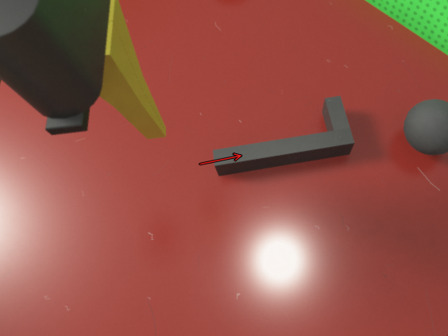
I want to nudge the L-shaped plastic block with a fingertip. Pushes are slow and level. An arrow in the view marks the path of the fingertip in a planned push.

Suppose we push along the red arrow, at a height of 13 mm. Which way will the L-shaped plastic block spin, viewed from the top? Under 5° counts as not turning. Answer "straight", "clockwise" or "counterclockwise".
straight
